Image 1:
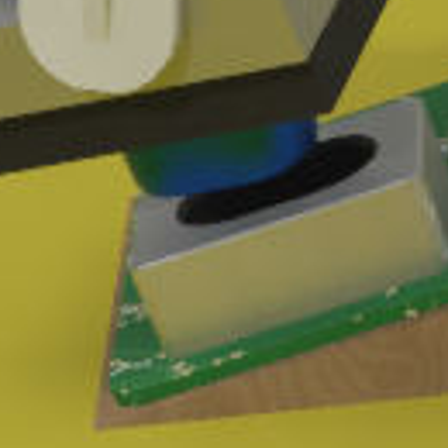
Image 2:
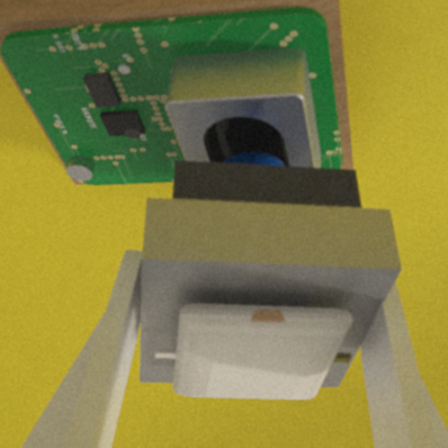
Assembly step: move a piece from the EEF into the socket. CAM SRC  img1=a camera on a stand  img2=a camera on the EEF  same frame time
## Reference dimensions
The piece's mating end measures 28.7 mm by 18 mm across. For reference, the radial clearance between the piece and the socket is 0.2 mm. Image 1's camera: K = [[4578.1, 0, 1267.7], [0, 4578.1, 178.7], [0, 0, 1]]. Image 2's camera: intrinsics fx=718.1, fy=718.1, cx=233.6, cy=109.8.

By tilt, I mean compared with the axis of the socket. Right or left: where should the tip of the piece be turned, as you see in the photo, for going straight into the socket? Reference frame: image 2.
right

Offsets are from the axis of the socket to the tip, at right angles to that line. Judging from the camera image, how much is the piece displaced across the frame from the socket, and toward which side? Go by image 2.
1 mm toward the right

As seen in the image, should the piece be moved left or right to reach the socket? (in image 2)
Left

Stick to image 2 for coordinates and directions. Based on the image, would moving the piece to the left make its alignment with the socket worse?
No

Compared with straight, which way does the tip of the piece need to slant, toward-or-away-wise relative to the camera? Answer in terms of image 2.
Toward the camera

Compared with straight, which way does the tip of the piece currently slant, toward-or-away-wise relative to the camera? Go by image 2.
Away from the camera

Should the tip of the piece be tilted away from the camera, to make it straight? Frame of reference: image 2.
No

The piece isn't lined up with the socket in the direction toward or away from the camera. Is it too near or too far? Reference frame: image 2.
Too far

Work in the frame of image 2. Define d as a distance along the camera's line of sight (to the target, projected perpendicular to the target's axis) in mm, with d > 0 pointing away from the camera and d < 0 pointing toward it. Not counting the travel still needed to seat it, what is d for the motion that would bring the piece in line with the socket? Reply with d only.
-5

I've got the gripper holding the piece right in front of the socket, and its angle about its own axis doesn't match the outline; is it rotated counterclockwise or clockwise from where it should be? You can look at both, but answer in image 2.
It's rotated 16° clockwise from where it should be.

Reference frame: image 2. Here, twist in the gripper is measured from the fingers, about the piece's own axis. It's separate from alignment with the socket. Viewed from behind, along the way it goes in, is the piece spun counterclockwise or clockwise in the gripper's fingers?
clockwise

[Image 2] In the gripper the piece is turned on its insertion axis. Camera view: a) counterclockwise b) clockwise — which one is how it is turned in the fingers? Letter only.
b
